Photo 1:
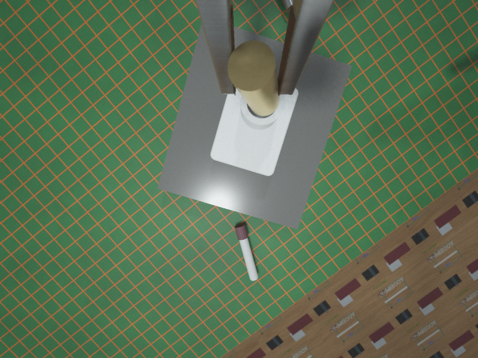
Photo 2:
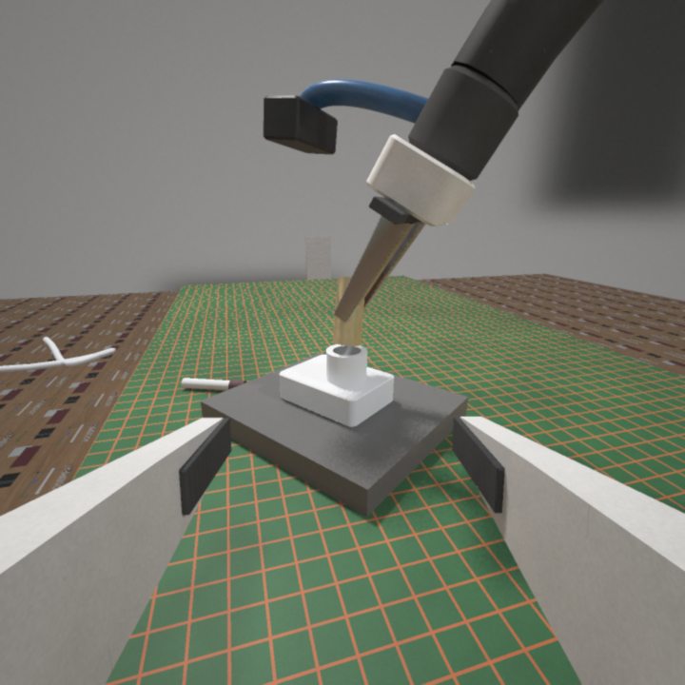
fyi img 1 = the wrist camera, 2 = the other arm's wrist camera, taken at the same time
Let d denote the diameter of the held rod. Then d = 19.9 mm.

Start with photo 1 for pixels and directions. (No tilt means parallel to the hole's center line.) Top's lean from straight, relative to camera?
4° toward the camera.
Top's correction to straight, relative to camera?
4° away from the camera.
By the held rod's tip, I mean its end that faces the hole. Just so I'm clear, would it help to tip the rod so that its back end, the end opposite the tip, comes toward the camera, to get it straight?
No
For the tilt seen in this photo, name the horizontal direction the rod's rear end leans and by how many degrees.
Left, 12°
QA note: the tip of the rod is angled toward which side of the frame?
Right
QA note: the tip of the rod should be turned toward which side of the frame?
Left
